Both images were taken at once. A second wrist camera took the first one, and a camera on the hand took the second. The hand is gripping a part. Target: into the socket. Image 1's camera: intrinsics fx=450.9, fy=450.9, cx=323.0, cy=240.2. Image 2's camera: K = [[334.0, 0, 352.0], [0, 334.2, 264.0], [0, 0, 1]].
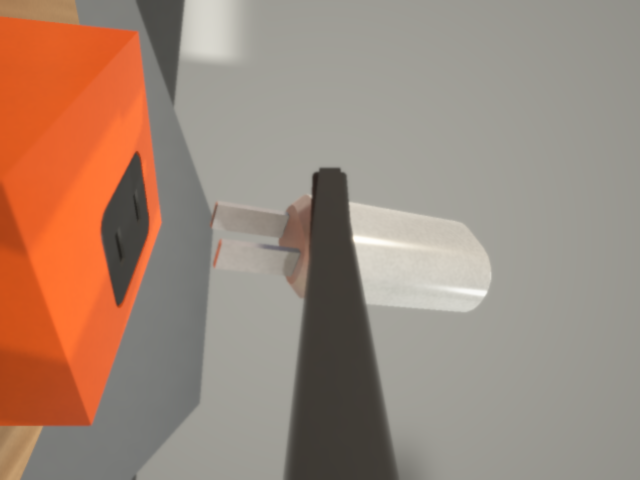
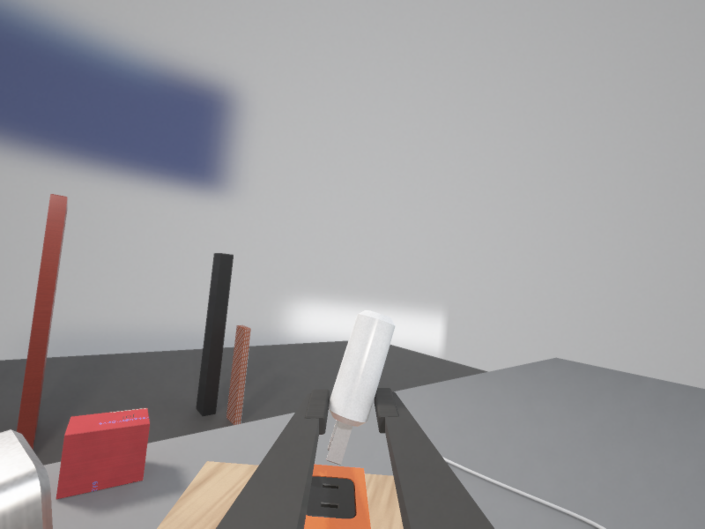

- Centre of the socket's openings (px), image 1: (129, 226)
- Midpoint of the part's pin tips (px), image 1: (214, 233)
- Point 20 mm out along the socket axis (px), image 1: (233, 232)
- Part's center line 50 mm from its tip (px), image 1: (421, 260)
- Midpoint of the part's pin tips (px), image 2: (333, 457)
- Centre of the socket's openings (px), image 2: (330, 495)
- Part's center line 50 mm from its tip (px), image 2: (368, 343)
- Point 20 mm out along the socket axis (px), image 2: (334, 447)
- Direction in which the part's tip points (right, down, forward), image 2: [-0.31, 0.93, -0.21]
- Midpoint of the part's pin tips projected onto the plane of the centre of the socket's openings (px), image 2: (330, 496)
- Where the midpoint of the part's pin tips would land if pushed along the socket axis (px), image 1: (128, 228)

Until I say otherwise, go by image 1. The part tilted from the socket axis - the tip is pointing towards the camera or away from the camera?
Towards

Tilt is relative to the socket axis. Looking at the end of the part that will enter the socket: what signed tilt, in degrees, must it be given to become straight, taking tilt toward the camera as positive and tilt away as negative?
-15°

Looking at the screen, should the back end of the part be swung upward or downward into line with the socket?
upward

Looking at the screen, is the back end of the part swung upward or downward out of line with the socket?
downward

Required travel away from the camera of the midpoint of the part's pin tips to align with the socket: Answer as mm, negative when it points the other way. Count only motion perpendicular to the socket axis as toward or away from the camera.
0.6

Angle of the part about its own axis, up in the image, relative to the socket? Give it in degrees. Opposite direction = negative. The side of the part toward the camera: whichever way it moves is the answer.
1
